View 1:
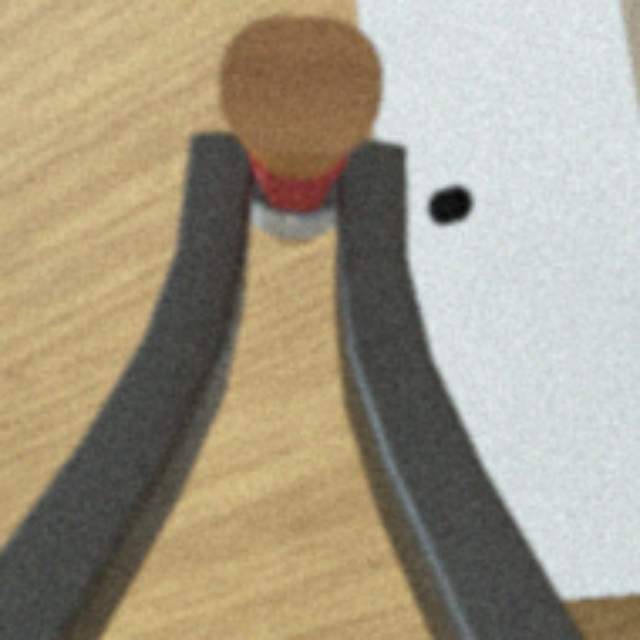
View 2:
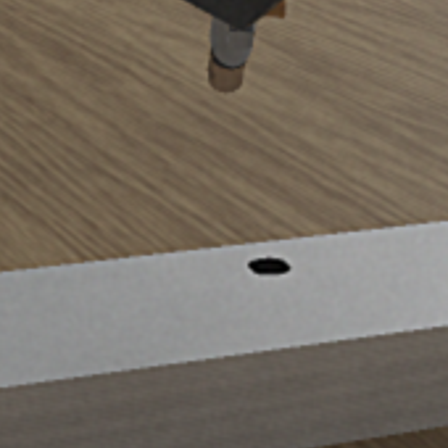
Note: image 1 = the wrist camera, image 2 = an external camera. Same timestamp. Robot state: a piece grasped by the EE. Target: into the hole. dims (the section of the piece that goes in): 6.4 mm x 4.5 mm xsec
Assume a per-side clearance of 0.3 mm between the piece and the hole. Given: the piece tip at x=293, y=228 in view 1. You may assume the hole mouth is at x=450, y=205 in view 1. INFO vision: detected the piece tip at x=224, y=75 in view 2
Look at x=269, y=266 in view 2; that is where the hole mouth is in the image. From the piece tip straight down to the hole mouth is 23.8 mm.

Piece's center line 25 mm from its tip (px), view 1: x=295, y=182
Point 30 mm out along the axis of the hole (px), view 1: x=324, y=176
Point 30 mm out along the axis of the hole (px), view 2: x=268, y=42
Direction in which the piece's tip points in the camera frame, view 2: [-0.23, 0.71, 0.67]
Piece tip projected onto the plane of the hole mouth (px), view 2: x=226, y=247
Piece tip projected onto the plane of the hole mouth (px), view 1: x=393, y=245
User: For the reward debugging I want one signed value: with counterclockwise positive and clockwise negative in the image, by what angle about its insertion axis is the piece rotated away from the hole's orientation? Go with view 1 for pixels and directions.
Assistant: -10°
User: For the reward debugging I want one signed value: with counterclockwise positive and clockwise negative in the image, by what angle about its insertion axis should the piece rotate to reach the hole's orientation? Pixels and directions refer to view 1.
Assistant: 10°
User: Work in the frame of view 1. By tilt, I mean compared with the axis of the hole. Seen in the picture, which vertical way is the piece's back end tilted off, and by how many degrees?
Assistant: Up, 12°
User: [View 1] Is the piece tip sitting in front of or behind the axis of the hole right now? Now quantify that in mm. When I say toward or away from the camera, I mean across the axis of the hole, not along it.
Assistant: Behind, 7.1 mm
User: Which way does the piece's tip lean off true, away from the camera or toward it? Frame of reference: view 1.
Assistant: Away
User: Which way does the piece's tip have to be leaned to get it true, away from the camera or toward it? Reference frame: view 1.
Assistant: Toward
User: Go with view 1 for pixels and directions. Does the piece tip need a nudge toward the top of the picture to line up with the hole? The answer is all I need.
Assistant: Yes
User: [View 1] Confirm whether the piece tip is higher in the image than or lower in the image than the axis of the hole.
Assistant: Lower
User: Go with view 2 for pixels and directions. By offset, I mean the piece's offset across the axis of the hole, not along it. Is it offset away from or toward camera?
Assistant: Away
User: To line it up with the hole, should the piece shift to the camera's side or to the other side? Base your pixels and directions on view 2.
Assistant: the camera's side
